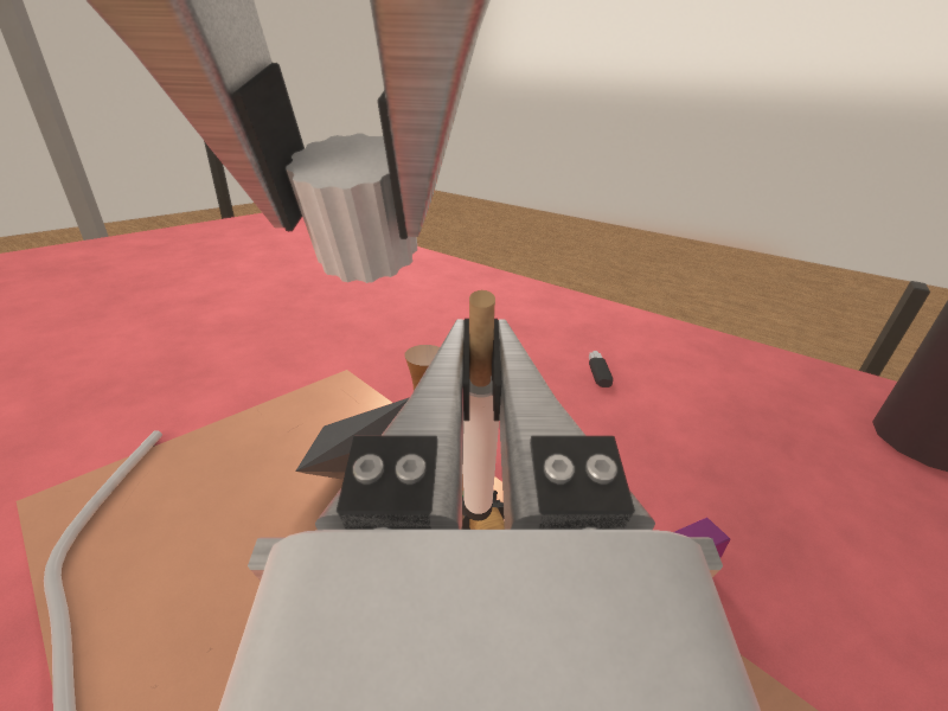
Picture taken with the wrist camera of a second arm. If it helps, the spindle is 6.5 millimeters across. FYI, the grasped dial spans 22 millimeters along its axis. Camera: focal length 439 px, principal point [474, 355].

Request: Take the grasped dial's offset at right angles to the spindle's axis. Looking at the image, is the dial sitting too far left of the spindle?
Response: Yes

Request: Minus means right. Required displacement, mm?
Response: -26.1 mm

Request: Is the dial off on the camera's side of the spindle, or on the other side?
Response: the other side

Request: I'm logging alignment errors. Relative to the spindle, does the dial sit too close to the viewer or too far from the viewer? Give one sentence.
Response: It sits too far from the viewer.

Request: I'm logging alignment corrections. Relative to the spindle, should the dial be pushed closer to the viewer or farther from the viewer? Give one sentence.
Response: It should be pushed closer to the viewer.
